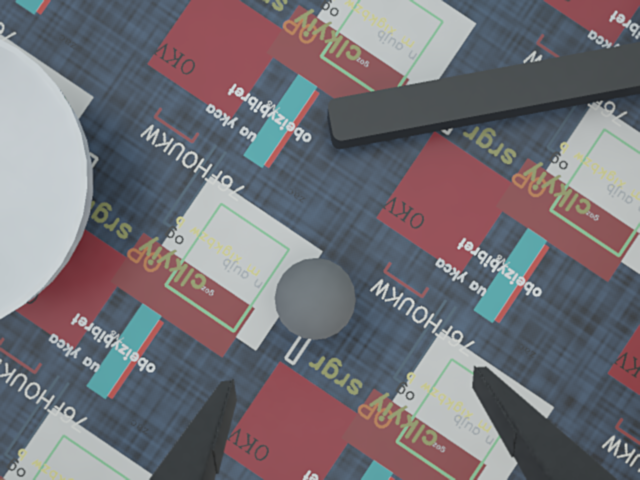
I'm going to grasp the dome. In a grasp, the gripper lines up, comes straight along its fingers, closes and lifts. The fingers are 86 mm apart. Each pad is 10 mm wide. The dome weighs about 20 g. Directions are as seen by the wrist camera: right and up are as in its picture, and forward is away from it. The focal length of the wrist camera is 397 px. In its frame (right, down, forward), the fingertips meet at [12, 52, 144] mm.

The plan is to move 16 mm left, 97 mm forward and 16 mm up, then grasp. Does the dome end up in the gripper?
Yes

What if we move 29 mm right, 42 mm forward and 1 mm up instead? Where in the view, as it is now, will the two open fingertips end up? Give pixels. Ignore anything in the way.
[317, 354] and [500, 343]

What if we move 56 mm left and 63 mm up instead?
[81, 214] and [319, 201]
